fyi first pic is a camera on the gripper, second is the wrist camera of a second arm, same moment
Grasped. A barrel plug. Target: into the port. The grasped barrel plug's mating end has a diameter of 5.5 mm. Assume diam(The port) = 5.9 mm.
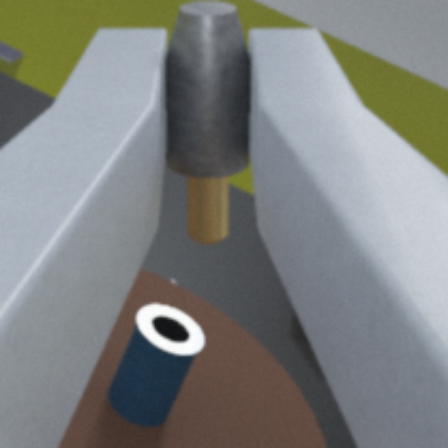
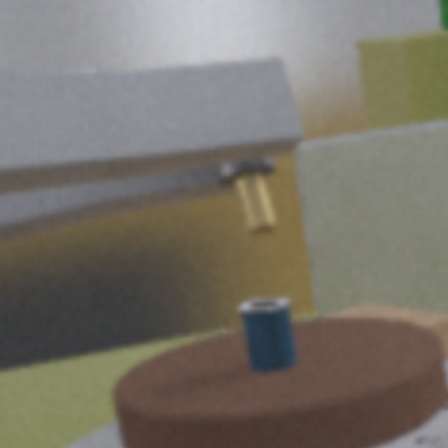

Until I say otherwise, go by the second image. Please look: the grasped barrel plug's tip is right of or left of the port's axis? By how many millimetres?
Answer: Right, 1.9 mm
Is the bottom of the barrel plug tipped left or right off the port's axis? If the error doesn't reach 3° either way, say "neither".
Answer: Right
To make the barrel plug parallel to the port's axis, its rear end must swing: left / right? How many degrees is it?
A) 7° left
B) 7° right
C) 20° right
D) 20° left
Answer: B
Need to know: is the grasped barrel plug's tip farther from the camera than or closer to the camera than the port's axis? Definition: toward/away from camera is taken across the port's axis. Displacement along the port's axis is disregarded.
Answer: Farther
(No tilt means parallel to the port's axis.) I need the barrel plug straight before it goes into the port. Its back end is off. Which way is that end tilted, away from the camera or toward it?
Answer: Away from the camera.
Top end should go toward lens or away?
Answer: toward
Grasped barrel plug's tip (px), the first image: x=207, y=237
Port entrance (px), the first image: x=170, y=329
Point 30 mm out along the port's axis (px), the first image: x=255, y=136
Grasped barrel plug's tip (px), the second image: x=263, y=232
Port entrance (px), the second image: x=264, y=304
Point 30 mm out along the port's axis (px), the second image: x=238, y=143
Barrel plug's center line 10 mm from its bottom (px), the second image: x=248, y=181
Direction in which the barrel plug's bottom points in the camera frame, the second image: [0.28, 0.96, -0.04]
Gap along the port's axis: 13.4 mm
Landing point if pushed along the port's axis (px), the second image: x=274, y=302
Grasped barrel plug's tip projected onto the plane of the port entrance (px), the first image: x=171, y=320
